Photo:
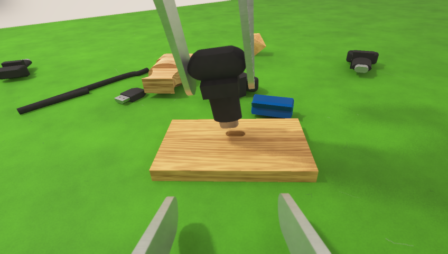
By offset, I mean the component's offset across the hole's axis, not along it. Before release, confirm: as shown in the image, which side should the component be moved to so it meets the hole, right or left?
Right
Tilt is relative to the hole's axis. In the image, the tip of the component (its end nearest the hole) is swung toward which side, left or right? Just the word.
right
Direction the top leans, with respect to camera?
Toward the camera.
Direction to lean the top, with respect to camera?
Away from the camera.
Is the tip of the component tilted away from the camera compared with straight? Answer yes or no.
yes
